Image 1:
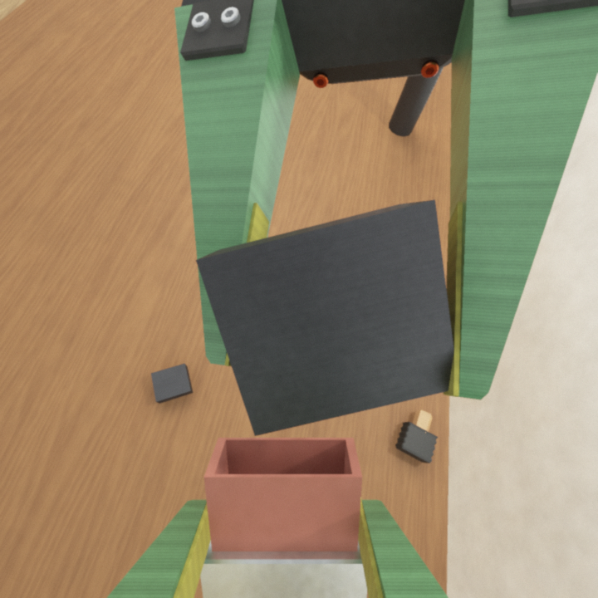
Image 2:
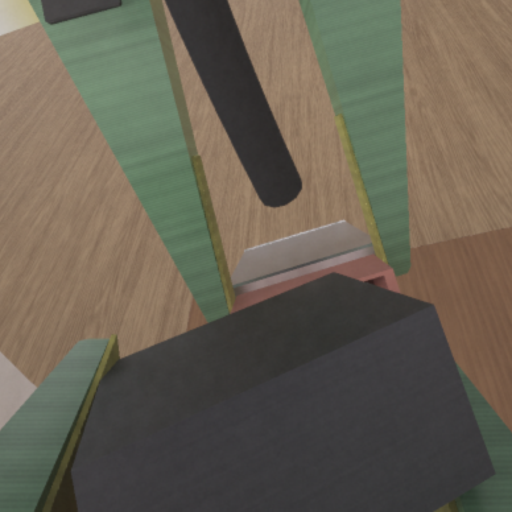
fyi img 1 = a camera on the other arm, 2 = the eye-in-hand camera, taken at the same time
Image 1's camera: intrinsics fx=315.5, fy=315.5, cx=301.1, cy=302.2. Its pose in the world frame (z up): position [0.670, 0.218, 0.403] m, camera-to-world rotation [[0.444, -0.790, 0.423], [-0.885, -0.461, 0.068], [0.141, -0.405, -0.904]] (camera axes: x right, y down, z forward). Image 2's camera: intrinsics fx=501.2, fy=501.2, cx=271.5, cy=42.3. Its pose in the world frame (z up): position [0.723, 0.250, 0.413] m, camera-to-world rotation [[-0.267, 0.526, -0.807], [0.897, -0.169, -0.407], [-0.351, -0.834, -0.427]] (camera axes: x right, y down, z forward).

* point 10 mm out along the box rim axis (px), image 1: (283, 418)
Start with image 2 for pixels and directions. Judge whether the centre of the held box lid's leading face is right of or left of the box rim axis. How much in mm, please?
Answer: left, 13.7 mm
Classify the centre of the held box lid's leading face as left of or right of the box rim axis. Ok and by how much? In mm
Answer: left, 13.7 mm
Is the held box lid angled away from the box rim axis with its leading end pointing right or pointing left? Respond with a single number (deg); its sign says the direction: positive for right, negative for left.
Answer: -13
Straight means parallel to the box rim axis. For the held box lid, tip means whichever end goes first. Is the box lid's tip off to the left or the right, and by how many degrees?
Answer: The left, 13°
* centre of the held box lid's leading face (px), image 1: (348, 389)
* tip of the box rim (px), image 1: (284, 455)
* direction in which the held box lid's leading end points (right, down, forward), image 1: [0.24, 0.94, 0.26]
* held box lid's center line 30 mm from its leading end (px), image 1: (315, 248)
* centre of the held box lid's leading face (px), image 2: (242, 370)
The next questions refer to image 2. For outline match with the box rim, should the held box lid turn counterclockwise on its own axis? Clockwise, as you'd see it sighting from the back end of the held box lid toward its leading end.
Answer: no
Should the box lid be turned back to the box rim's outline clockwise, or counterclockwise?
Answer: clockwise
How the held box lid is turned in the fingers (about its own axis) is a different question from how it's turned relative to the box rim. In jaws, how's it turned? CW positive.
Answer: -17°
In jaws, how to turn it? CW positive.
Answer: +17°
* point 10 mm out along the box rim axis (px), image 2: (324, 342)
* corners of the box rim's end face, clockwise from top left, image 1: (218, 437), (353, 437), (362, 477), (203, 477)
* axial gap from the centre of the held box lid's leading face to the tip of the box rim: 18.6 mm
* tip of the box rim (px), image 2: (320, 326)
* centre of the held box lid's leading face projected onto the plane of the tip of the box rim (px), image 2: (249, 335)
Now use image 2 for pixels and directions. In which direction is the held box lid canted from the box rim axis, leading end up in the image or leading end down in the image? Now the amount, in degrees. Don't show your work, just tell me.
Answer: down, 3°
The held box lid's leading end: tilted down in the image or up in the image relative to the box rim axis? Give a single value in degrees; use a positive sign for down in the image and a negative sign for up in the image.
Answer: 3
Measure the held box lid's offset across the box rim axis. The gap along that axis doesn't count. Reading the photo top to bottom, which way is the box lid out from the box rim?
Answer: Toward the bottom
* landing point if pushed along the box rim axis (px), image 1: (344, 463)
